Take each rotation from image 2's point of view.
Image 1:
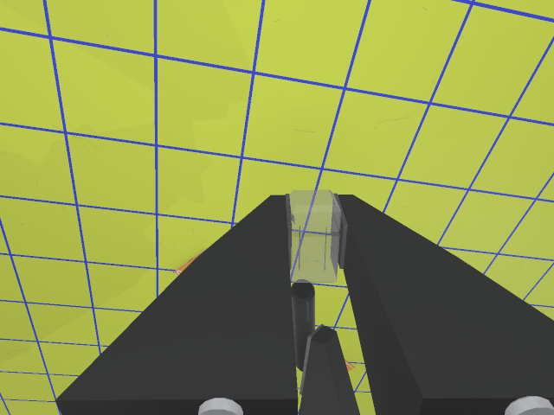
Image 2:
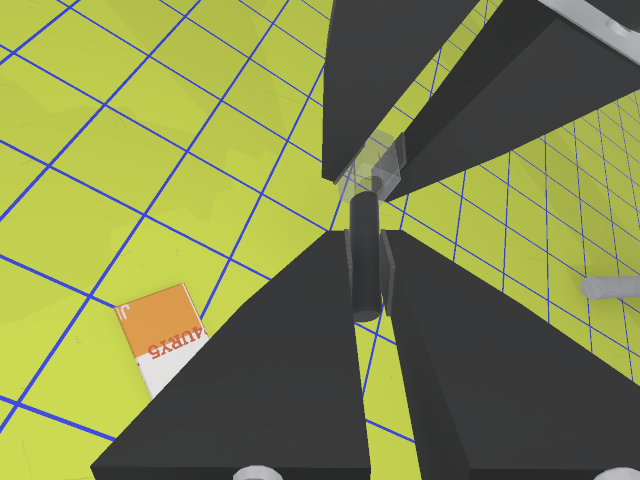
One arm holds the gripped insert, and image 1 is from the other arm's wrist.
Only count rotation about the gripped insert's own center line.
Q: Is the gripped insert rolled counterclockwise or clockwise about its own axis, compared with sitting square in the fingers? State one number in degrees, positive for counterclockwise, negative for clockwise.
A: -28
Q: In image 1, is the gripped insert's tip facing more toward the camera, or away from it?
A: Toward
